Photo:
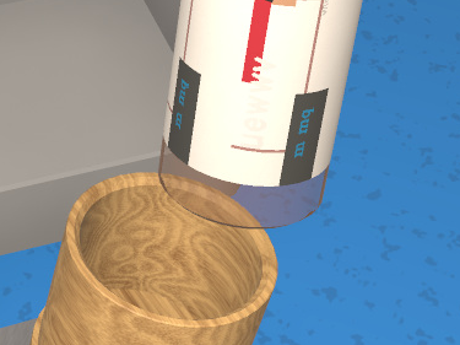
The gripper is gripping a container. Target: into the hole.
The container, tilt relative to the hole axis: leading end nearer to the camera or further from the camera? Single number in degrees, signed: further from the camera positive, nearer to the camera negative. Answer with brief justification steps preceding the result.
If it were straight, the container would be seen about 51° from end-on
It's seen about 59° from end-on
Its tail end leans 59 - 51 = 8° further from the camera, so its leading end points nearer to the camera
So: -8
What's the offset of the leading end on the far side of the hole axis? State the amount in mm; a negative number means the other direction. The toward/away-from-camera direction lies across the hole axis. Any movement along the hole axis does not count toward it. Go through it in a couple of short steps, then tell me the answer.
Leading end at (239, 186), hole at (172, 244)
Gap along the axis ≈ 11.3 mm
Pushed straight in, it lands at (230, 211)
Its miss has a component of 50.2 px further from the camera
Scale that way ≈ 2.06 px/mm
Offset = 50.2 / 2.06 = 24.4 mm
So: +24.4
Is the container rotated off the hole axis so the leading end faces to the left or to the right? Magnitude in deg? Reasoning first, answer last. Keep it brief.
Leading end at (239, 186)
50 mm back along its center line: (262, 47)
If it were straight, that would be at (282, 63)
The difference has a component of 23.6 px to the left
At about 3.35 px/mm, that's 23.6 / 3.35 = 7.0 mm
Its tail end leans asin(7.0 / 50) = 8° that way, so its leading end points to the right
So: 8 degrees right
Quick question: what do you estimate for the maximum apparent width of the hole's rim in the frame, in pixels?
188
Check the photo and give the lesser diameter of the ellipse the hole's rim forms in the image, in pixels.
125
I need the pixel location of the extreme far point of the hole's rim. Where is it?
(192, 188)
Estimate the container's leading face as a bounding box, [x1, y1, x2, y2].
[163, 146, 315, 229]
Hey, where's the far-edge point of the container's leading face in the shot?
(252, 150)
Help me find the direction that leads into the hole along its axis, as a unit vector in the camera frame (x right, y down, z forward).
[-0.16, 0.77, 0.62]
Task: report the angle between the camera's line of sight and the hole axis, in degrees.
48
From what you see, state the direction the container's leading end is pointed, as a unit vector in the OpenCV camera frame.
[-0.07, 0.87, 0.48]
